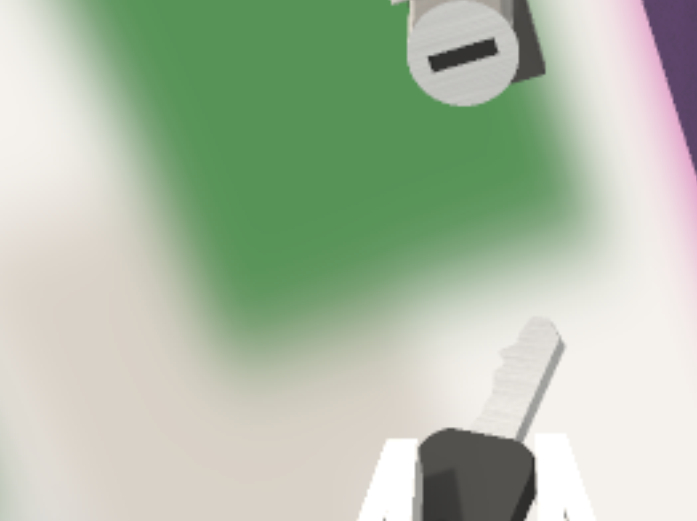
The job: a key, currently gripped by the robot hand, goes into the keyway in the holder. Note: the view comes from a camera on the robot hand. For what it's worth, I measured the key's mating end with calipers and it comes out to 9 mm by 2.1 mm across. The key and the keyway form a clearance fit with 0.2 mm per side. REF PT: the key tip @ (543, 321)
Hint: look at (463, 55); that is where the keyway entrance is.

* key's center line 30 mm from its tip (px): (457, 510)
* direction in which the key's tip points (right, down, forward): [0.39, -0.87, 0.30]
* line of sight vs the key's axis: 64°
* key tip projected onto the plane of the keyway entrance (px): (535, 216)
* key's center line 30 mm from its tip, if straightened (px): (556, 490)
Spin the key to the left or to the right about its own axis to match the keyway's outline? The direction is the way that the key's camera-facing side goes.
right
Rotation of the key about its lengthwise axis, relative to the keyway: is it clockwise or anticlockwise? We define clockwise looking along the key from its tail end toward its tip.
anticlockwise
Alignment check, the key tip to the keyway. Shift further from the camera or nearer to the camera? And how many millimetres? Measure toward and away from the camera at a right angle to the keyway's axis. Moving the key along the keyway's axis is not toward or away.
nearer, 27 mm
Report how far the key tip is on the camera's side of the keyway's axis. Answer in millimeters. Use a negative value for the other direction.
-27
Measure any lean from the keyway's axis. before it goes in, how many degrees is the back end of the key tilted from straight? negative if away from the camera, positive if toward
-19°
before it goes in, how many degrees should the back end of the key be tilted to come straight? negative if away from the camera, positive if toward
+19°
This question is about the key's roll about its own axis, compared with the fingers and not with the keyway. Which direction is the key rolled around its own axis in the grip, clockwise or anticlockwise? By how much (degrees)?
anticlockwise, 26°
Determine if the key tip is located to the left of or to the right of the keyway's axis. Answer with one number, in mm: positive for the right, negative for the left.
+9
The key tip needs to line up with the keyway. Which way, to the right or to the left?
left
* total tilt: 31°
